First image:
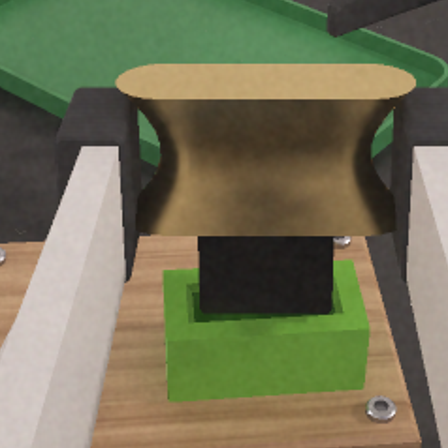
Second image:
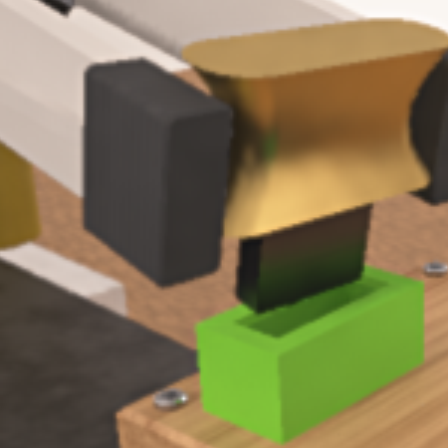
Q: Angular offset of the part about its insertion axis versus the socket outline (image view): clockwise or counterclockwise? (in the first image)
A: clockwise
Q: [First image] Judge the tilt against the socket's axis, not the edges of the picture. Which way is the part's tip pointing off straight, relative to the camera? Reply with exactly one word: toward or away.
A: toward
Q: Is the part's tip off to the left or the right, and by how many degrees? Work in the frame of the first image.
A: The right, 2°
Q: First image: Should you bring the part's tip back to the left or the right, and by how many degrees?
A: The left, 2°
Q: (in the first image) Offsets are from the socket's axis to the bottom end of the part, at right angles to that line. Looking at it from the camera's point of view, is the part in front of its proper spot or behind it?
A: front
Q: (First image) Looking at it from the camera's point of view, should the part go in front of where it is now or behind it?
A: behind
